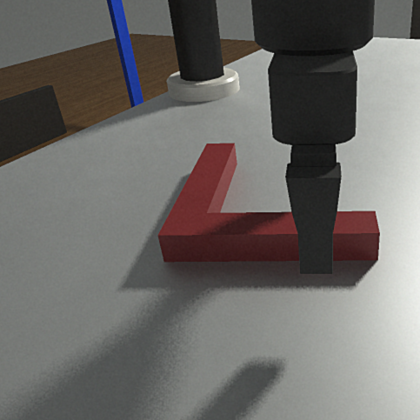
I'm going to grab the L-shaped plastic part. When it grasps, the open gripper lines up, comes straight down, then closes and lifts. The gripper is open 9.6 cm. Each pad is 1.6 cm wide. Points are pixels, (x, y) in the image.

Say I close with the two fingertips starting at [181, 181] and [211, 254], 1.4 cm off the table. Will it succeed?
No.
